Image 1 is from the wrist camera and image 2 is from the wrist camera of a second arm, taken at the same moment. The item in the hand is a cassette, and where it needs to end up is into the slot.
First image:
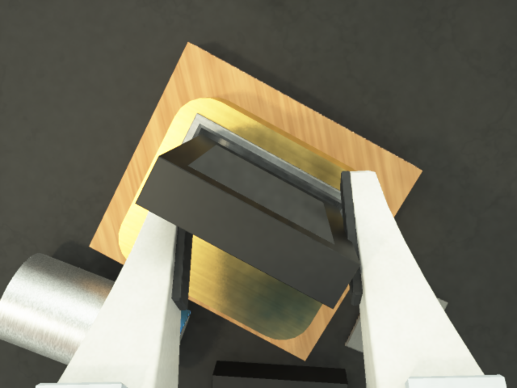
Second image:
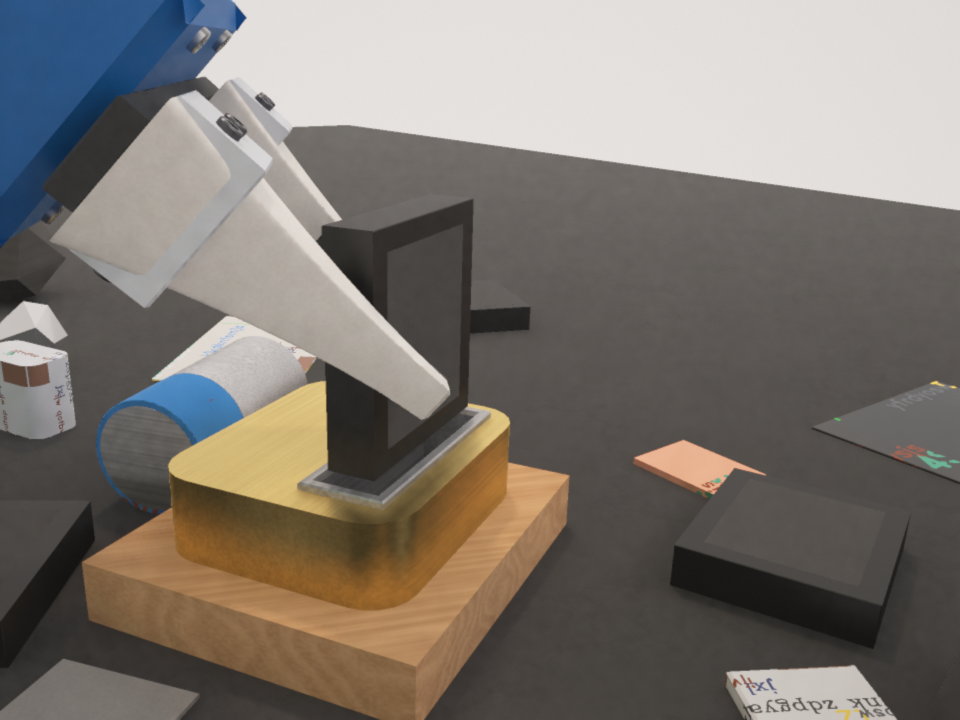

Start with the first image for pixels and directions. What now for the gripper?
It's lined up and straight, so push it straight in.
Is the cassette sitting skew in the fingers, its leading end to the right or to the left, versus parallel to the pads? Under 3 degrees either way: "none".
none
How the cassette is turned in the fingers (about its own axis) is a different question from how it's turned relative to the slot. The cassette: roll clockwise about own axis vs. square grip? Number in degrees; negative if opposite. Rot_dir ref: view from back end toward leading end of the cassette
+32
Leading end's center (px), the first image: (261, 187)
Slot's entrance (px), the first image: (262, 186)
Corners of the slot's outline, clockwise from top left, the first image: (200, 127), (344, 205), (321, 244), (180, 168)
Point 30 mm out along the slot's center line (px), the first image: (254, 208)
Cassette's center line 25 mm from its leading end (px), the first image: (256, 205)
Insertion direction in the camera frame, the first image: [0.07, -0.20, 0.98]
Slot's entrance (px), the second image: (403, 442)
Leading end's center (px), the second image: (403, 436)
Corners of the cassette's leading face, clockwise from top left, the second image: (327, 471), (427, 399), (467, 406), (374, 481)
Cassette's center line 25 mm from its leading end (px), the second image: (404, 331)
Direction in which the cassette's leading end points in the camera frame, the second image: [-0.03, 0.94, 0.33]
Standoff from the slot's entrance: 2 mm
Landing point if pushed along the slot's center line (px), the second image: (403, 443)
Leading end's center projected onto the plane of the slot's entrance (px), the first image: (262, 186)
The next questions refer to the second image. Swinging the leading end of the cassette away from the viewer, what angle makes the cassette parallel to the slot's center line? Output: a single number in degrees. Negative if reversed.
0
